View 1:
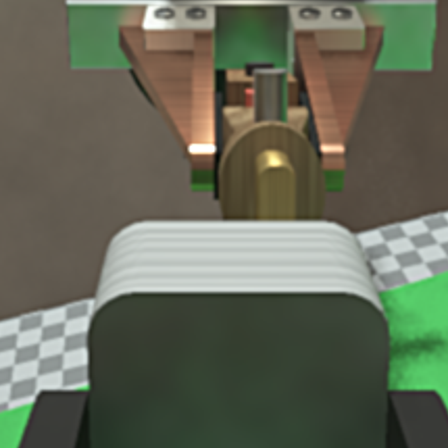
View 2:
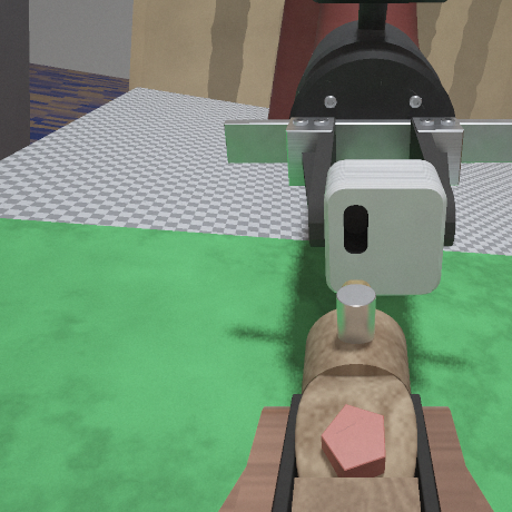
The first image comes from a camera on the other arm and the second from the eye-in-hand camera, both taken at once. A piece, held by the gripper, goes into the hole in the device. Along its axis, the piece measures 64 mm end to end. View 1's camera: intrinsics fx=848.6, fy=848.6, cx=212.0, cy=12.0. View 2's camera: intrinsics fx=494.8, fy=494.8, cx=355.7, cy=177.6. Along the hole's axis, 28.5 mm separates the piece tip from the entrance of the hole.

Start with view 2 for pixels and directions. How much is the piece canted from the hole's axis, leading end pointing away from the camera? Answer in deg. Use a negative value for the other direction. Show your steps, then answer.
If it were straight, the piece would be seen about 37° from end-on
It's seen about 48° from end-on
Its rear end leans 48 - 37 = 11° farther from the camera, so its leading end points closer to the camera
Answer: -11
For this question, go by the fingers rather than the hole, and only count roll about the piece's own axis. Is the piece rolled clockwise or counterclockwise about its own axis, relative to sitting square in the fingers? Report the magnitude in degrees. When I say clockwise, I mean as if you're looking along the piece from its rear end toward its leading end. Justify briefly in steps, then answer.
Across its leading end, its midline runs from (342, 303) to (370, 303)
Square in the fingers, that would run from (342, 303) to (370, 303)
So it's rolled about 0°
Answer: 0 degrees
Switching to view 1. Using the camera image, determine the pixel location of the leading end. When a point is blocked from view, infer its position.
(276, 207)
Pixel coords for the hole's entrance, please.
(294, 312)
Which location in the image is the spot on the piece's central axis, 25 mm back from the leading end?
(266, 172)
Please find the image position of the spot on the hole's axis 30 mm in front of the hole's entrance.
(275, 203)
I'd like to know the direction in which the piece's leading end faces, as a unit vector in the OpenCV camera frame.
[0.00, 0.02, -1.00]
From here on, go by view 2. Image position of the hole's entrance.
(355, 230)
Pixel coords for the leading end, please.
(356, 303)
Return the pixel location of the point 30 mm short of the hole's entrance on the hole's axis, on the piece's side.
(356, 308)
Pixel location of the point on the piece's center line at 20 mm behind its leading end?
(356, 400)
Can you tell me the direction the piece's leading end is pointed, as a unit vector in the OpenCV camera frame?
[0.00, -0.56, 0.83]
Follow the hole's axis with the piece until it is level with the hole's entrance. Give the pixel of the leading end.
(355, 230)
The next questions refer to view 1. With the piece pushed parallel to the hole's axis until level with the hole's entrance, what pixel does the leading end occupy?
(294, 312)
